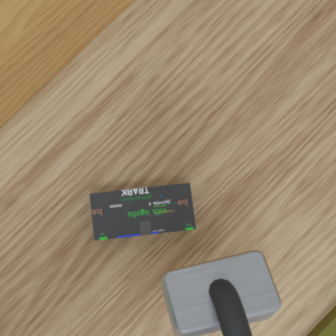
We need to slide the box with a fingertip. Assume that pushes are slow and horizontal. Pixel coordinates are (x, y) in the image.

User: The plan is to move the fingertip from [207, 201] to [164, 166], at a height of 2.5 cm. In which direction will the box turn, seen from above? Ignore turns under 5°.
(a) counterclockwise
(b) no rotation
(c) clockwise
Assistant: a
